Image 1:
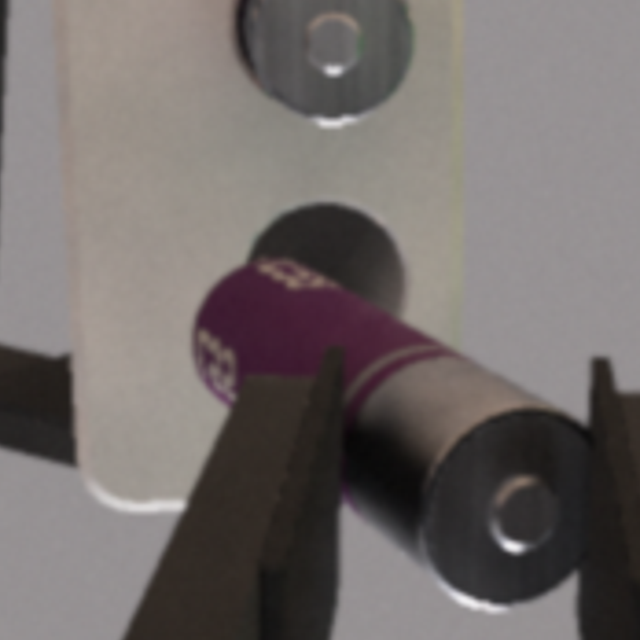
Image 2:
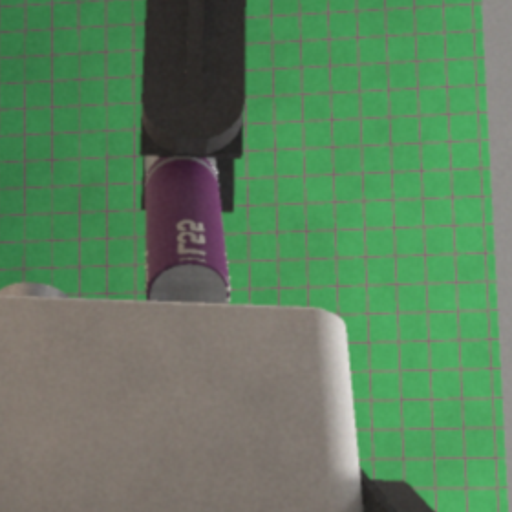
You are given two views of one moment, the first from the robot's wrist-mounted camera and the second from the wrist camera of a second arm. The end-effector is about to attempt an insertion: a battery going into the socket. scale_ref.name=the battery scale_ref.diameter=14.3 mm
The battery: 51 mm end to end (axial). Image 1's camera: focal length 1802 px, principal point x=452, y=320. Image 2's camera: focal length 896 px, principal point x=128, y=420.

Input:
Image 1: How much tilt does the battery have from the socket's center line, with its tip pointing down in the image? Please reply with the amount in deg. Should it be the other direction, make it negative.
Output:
1
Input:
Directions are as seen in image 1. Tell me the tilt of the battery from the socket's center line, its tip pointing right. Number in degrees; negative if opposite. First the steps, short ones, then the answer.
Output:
Tip at x=265, y=335
50 mm back along its center line: x=518, y=508
If it were straight, that would be at x=297, y=546
The difference has a component of 225.1 px right
At about 15.27 px/mm, that's 225.1 / 15.27 = 14.7 mm
Its rear end leans asin(14.7 / 50) = 17° that way, so its tip points left
=> -17
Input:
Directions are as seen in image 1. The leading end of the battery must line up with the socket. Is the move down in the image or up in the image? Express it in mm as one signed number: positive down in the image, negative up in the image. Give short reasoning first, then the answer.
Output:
Tip at x=265, y=335, socket at x=324, y=283
Gap along the axis ≈ 13.6 mm
Pushed straight in, it lands at x=260, y=297
Its miss has a component of 12.3 px down in the image
Scale that way ≈ 9.89 px/mm
Offset = 12.3 / 9.89 = 1.2 mm
=> -1.2
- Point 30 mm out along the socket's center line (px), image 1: x=351, y=371
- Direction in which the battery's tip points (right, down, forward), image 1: [-0.43, -0.22, 0.88]
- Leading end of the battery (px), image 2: x=188, y=296
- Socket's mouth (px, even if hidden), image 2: x=177, y=385
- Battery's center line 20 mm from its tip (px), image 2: x=184, y=230
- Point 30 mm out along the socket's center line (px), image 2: x=179, y=244
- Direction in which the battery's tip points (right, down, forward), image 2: [-0.01, 0.70, -0.71]
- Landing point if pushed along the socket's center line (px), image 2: x=188, y=365
